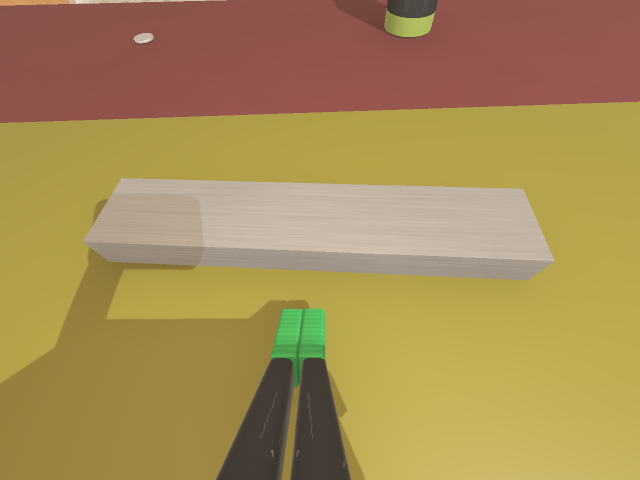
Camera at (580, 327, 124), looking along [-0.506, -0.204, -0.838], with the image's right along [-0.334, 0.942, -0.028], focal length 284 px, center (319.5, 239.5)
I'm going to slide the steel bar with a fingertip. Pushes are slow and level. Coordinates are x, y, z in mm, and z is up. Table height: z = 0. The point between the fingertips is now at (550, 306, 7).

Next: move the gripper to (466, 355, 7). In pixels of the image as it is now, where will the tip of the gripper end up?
(448, 202)

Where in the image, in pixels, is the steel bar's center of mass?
(312, 225)

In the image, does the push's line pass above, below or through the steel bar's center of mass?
Below it

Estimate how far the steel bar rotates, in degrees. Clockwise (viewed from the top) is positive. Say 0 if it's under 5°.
-19

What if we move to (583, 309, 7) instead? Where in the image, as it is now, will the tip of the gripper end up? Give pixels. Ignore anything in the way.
(278, 413)
